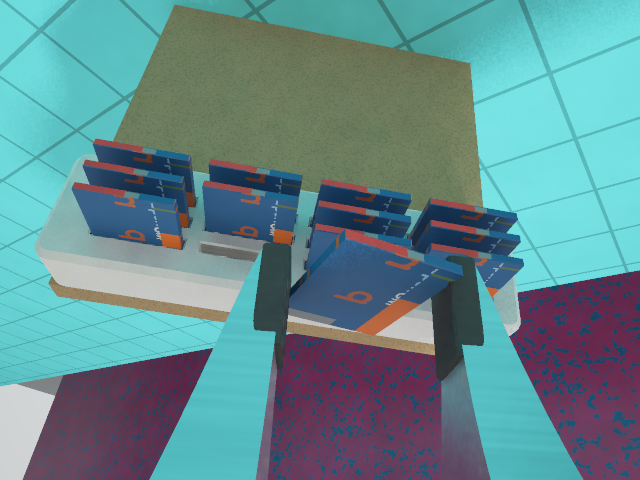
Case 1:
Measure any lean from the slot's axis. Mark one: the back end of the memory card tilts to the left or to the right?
right

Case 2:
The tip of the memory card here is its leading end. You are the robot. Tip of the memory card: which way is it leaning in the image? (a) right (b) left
b

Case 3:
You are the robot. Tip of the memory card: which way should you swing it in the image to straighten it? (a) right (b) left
a

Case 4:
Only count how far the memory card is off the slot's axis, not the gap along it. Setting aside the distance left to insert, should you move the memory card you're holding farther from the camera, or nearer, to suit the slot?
Farther

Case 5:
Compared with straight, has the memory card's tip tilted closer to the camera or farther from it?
Closer to the camera.

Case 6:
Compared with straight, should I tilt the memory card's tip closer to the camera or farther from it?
Farther from the camera.

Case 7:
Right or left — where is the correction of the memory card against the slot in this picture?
Left

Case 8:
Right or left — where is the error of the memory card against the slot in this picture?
Right

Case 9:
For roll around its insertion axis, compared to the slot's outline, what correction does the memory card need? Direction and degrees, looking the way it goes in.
Clockwise 3°

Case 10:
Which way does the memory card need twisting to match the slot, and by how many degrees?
Clockwise, 3°

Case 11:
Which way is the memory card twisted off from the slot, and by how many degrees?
Counterclockwise, 3°
